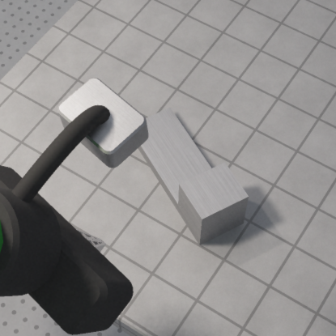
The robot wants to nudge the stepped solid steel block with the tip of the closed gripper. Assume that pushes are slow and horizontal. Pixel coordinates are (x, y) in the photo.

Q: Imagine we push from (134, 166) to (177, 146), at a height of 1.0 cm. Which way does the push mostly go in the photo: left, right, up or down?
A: right

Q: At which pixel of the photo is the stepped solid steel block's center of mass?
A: (196, 184)

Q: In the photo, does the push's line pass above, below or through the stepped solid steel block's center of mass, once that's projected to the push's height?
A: Above it

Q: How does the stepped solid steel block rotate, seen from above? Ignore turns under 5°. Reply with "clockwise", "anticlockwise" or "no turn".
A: clockwise
